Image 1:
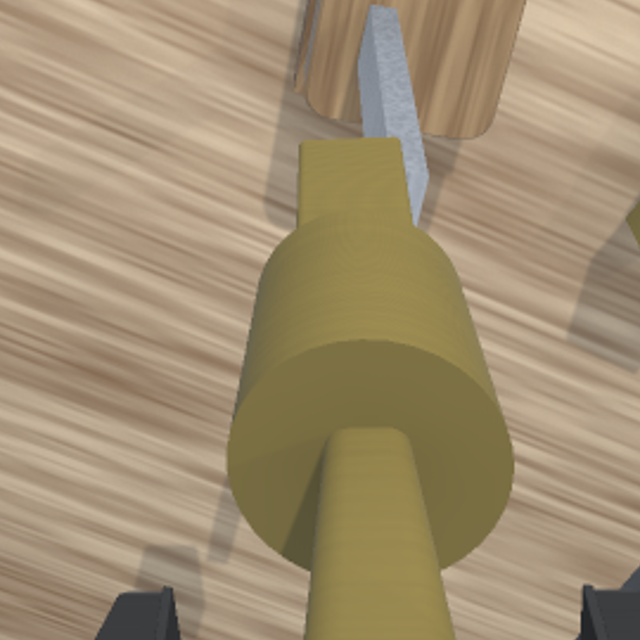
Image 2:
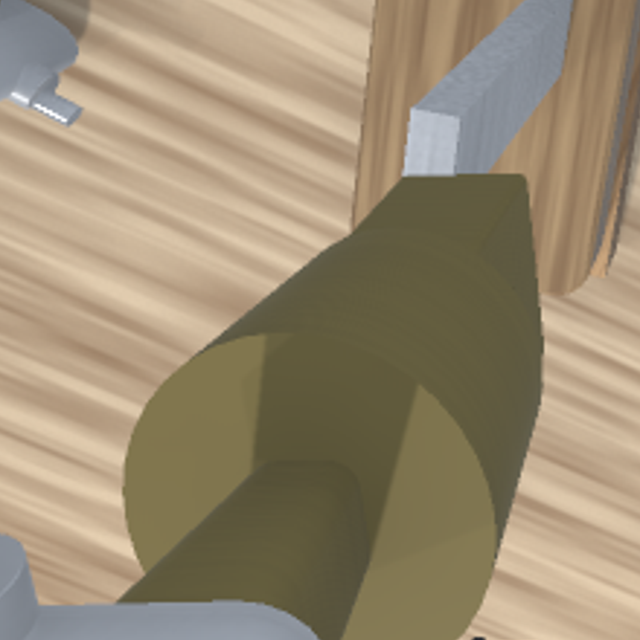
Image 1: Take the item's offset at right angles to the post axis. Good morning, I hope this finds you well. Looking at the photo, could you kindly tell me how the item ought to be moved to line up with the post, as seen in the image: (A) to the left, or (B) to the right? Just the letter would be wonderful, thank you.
B

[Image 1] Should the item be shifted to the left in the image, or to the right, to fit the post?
It should be shifted to the right.

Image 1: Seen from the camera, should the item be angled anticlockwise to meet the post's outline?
No

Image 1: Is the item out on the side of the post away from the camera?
No

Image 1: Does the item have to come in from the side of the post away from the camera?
No

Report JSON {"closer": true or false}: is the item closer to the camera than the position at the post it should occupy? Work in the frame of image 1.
{"closer": true}
